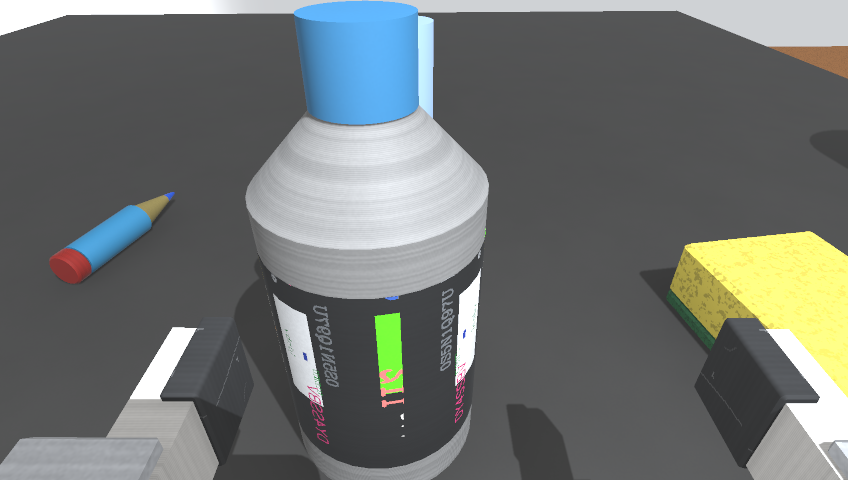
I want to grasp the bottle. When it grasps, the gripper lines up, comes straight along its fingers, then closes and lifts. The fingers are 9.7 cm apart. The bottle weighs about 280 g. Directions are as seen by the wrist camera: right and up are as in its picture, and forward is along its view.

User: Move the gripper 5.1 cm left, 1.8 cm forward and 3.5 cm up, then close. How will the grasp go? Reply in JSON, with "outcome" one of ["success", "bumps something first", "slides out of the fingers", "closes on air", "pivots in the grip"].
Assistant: {"outcome": "bumps something first"}

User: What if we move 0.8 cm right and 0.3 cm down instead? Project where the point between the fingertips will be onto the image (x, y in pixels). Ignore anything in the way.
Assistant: [515, 367]

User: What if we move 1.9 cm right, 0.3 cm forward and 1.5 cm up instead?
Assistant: [561, 278]

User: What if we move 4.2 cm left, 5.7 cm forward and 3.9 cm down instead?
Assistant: [327, 433]

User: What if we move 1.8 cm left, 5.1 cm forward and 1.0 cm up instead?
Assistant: [399, 282]

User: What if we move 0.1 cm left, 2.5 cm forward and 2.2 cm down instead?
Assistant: [461, 417]

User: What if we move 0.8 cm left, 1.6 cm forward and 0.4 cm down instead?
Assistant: [437, 355]

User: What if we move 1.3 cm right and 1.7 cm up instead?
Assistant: [537, 273]

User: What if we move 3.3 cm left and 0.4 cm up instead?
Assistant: [317, 335]
